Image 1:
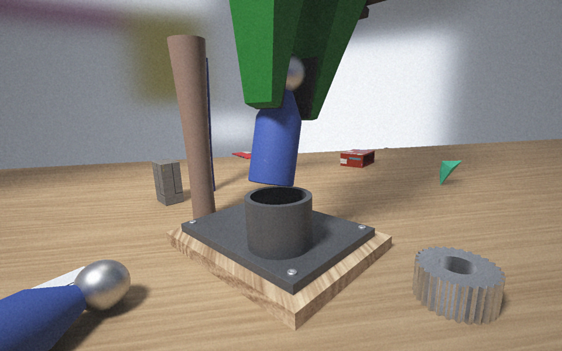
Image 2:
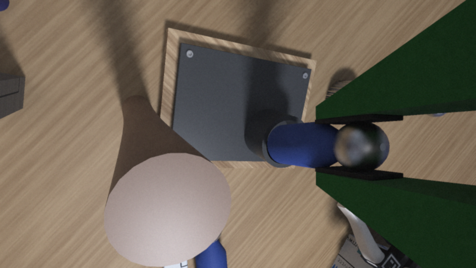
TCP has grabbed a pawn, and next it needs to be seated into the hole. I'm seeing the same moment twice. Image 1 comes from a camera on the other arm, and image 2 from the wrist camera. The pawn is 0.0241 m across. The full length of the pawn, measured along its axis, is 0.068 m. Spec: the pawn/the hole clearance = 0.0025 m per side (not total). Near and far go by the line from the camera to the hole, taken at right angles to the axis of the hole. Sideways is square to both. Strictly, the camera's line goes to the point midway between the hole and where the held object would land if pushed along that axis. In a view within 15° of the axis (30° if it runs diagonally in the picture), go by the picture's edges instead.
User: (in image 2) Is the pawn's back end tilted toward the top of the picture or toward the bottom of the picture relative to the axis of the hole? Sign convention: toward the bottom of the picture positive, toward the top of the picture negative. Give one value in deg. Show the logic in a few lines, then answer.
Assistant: Leading end at [283, 144]
50 mm back along its center line: [345, 146]
If it were straight, that would be at [344, 174]
The difference has a component of 26.2 px toward the top of the picture
At about 2.24 px/mm, that's 26.2 / 2.24 = 11.7 mm
Its back end leans asin(11.7 / 50) = 14° that way, so its leading end points toward the bottom of the picture
Answer: -14
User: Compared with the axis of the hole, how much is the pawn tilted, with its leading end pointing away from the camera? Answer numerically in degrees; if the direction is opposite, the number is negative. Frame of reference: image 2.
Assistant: 6
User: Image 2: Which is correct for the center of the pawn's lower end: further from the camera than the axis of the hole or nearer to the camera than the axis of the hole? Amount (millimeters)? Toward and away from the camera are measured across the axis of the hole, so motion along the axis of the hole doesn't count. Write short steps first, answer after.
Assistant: Image 2: leading end at [283, 144], hole at [286, 142]
Image 1: leading end at [270, 183], hole at [278, 195]
Let g be the gap along the axis, d the offset away from image 2's camera, and s the offset downward in image 2
s ≈ 1.7 mm
In image 2 it looks -0.7 mm out along the axis: 0.61 g + 0.8 d - 0.01 s = -0.7
In image 1 it looks 6.4 mm out along the axis: 0.95 g - 0.28 d - 0.13 s = 6.4
Solving: g = 5.5 mm, d = -5.0 mm
Answer: 5.0 mm nearer
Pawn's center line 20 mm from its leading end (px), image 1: [275, 145]
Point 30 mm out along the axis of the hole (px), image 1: [276, 137]
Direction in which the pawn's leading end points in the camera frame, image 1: [-0.13, 0.99, 0.04]
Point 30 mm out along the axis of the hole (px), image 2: [316, 157]
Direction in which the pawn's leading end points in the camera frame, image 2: [-0.39, 0.00, 0.92]
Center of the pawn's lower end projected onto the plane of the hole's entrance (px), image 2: [279, 141]
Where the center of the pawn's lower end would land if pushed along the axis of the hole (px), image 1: [271, 193]
